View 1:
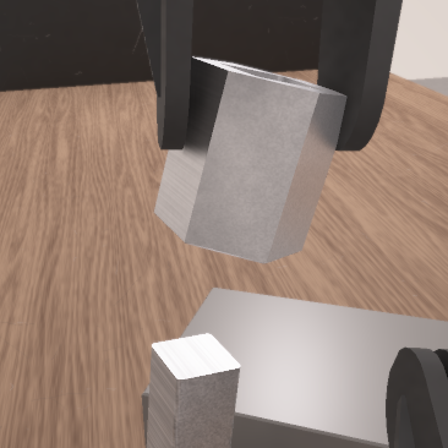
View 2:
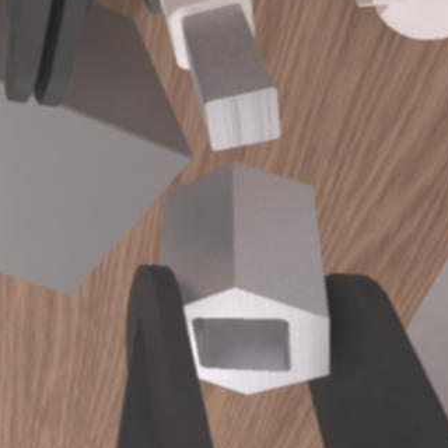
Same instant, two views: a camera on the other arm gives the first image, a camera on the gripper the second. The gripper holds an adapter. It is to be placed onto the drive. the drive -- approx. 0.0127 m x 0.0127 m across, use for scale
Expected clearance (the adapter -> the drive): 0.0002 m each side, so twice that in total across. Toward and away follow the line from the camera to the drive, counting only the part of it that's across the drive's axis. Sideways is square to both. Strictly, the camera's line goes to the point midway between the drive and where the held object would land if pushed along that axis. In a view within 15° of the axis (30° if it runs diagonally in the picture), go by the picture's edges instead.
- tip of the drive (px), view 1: [195, 355]
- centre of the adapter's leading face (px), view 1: [227, 233]
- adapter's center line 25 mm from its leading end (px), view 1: [267, 88]
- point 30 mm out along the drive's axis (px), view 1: [208, 199]
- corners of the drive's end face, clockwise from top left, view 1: [150, 343], [209, 333], [242, 367], [178, 380]
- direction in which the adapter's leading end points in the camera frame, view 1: [-0.22, 0.90, 0.37]
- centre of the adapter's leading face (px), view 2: [239, 216]
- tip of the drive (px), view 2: [243, 120]
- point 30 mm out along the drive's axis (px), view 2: [281, 233]
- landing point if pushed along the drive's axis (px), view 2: [215, 134]
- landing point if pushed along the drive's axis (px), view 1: [215, 344]
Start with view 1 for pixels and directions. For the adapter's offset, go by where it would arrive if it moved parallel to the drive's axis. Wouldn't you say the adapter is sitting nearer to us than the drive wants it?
No
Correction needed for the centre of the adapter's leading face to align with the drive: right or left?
left
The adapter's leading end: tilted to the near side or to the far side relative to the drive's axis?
near side
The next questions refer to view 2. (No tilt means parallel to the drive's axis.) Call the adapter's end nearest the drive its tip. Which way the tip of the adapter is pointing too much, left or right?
It points too much to the right.
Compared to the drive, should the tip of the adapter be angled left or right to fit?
Left.
